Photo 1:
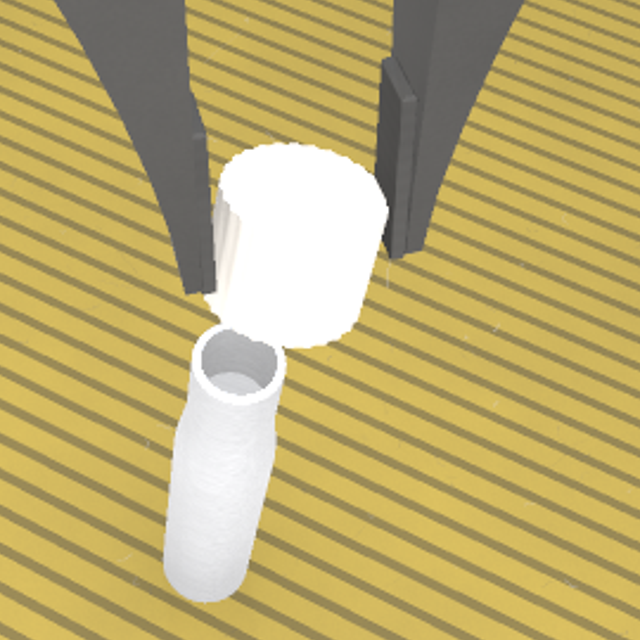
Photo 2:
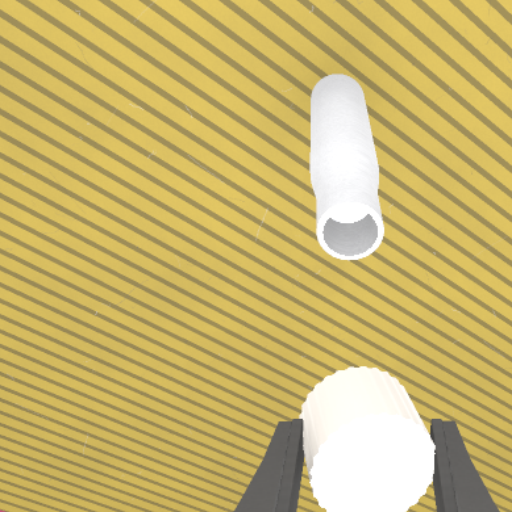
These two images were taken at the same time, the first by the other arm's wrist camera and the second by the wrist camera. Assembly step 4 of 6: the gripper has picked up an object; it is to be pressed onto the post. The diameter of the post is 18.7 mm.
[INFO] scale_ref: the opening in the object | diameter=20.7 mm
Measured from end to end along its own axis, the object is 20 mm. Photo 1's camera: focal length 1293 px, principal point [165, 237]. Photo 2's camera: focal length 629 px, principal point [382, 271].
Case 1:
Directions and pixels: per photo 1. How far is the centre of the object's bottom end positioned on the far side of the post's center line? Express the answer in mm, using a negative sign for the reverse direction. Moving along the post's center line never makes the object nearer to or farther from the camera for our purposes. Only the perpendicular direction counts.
-16.2
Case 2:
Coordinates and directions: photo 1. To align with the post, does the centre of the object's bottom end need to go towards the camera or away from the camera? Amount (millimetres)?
16.2 mm away
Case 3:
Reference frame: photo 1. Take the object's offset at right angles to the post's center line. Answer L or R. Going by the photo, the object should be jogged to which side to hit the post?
L
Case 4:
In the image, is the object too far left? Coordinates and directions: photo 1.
No
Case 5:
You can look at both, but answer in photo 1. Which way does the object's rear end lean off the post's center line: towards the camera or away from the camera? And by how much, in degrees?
17.1 deg away
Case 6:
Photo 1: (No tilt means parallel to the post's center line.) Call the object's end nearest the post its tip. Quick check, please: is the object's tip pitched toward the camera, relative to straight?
Yes
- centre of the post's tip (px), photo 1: [239, 360]
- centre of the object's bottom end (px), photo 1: [280, 292]
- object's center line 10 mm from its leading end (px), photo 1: [292, 242]
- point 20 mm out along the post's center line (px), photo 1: [248, 307]
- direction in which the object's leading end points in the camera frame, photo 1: [-0.12, 0.77, 0.62]
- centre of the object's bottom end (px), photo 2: [355, 417]
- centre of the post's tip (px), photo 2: [350, 232]
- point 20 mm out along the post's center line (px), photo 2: [354, 273]
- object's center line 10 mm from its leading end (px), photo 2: [364, 442]
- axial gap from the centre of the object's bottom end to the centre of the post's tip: 52.3 mm
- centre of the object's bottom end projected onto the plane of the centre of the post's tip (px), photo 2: [345, 282]
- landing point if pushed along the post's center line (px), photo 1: [250, 438]
